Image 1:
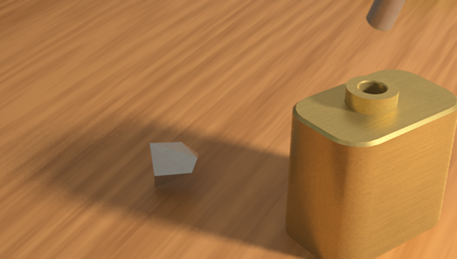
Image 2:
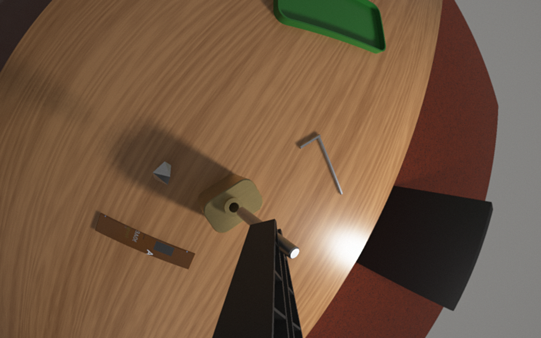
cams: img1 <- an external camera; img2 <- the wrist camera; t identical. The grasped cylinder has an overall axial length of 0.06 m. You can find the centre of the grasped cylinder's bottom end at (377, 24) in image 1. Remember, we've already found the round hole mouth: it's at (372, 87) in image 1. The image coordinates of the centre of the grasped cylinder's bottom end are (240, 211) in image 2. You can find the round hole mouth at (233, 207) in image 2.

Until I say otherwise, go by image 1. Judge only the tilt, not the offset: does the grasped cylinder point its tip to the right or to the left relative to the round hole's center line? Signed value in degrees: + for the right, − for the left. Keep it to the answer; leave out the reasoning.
-17
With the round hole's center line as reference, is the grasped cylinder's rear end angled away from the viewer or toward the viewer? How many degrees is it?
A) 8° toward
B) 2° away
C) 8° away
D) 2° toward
A
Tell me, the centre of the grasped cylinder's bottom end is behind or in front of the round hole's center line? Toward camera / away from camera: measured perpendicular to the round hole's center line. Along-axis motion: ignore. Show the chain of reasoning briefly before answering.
Image 1: tip at (377, 24), round hole at (372, 87)
Image 2: tip at (240, 211), round hole at (233, 207)
Let g be the gap along the axis, d the offset away from image 1's camera, and s the offset to the right in image 1
s ≈ -0.6 mm
In image 1 it looks 18.5 mm out along the axis: 0.89 g + 0.45 d = 18.5
In image 2 it looks -1.3 mm across the axis (down is positive): -0.9 d - 0.45 s = -1.3
Solving: g = 19.9 mm, d = 1.7 mm
Answer: Behind
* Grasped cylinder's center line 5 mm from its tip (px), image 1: (384, 10)
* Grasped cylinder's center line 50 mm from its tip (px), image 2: (283, 245)
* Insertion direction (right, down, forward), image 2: [-0.40, -0.08, 0.91]
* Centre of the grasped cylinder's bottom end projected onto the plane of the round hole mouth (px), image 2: (233, 205)
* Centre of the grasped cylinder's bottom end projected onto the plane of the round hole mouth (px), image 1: (370, 84)
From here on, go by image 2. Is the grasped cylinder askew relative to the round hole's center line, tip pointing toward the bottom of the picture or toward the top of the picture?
Up
